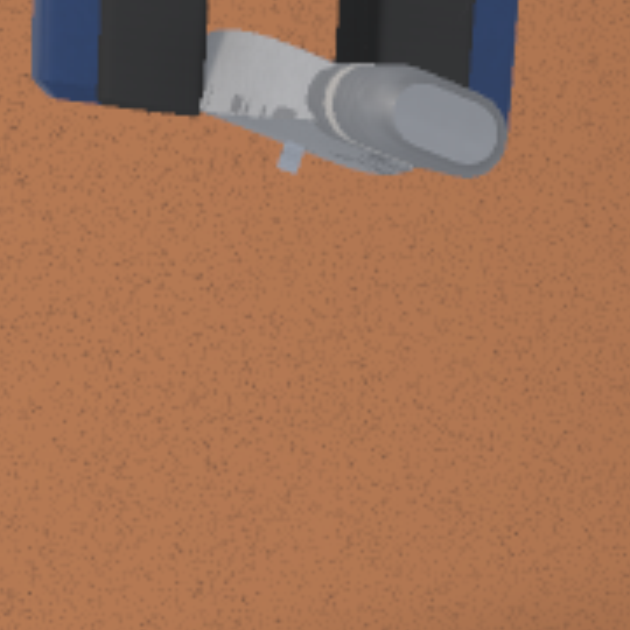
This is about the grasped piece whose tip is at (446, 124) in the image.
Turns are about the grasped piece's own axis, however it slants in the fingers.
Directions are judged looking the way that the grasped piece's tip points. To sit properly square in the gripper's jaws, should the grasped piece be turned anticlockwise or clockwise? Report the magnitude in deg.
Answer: clockwise, 15°

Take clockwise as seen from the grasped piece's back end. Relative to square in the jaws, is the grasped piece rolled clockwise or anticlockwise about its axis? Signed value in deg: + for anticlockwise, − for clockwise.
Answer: 15
